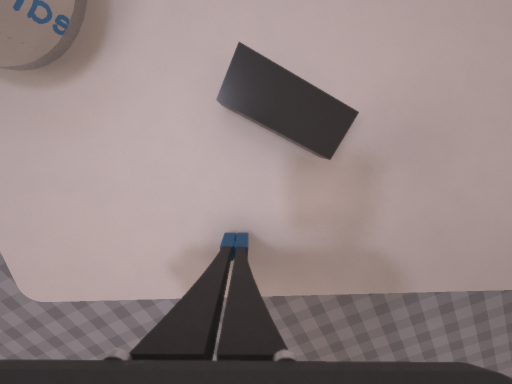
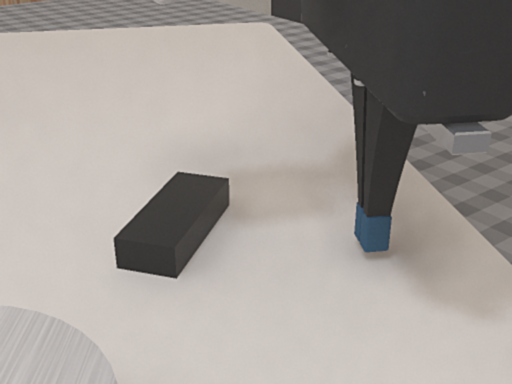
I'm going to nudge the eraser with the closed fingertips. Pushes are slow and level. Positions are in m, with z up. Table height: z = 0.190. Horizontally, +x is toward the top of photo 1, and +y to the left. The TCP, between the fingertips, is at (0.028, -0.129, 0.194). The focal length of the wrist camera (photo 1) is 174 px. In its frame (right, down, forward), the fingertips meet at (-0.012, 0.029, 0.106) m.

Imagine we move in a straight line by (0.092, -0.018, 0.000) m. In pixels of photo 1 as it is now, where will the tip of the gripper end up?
(268, 63)

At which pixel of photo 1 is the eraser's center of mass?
(286, 108)

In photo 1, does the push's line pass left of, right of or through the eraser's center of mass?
Left of it

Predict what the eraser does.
It slides, and turns clockwise by about 45° (seen from above).
